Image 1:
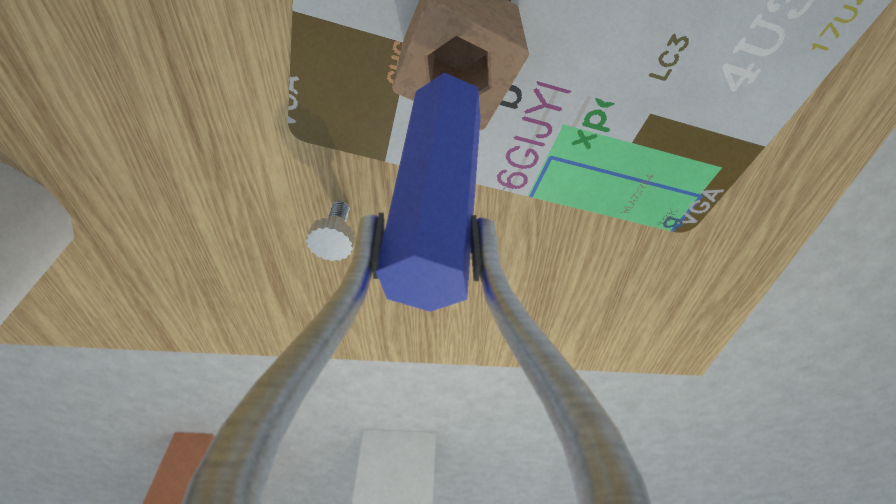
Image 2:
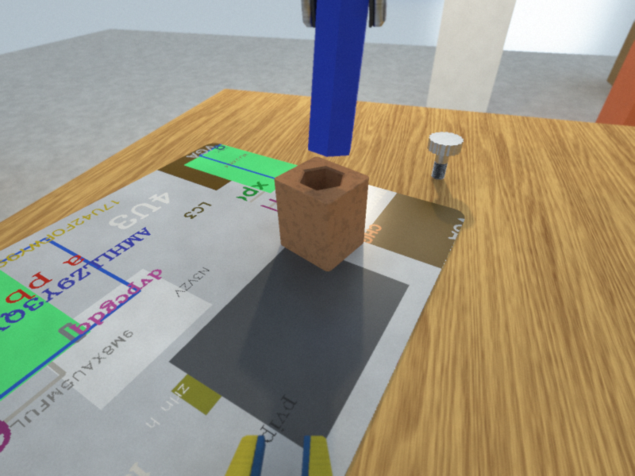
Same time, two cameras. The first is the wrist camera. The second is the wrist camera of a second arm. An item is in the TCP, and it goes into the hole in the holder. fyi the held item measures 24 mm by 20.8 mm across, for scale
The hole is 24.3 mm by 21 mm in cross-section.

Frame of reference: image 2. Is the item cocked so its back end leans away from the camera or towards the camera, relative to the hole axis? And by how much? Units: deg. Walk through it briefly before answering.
Tip at [329, 149]
50 mm back along its center line: [340, 37]
If it were straight, that would be at [330, 38]
The difference has a component of 2.5 px away from the camera
At about 0.46 px/mm, that's 2.5 / 0.46 = 5.4 mm
Its back end leans asin(5.4 / 50) = 6° that way, so its tip points towards the camera
So: 6° away

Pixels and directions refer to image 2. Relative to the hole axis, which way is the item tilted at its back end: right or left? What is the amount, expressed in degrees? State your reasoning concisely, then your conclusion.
Tip at [329, 149]
50 mm back along its center line: [340, 37]
If it were straight, that would be at [330, 38]
The difference has a component of 10.3 px right
At about 2.33 px/mm, that's 10.3 / 2.33 = 4.4 mm
Its back end leans asin(4.4 / 50) = 5° that way, so its tip points left
So: 5° right

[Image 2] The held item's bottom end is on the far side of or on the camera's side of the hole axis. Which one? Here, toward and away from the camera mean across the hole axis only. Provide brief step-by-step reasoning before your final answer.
Image 2: tip at [329, 149], hole at [321, 177]
Image 1: tip at [448, 104], hole at [458, 71]
Let g be the gap along the axis, d the offset away from image 2's camera, and s the offset to the right in image 2
s ≈ 4.2 mm
In image 2 it looks 14.3 mm out along the axis: 0.87 g + 0.49 d - 0.01 s = 14.3
In image 1 it looks 10.5 mm out along the axis: 0.4 g + 0.88 d + 0.24 s = 10.5
Solving: g = 14.0 mm, d = 4.4 mm
So: Far side

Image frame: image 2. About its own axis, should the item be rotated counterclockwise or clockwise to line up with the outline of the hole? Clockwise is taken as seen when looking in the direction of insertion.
Clockwise
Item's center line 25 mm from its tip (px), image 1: [441, 153]
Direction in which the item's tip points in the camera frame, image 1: [0.09, -0.78, 0.62]
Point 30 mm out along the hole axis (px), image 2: [321, 121]
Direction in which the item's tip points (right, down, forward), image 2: [-0.08, 0.84, 0.54]
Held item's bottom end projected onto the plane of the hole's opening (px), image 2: [329, 173]
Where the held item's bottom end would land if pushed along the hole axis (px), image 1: [449, 86]
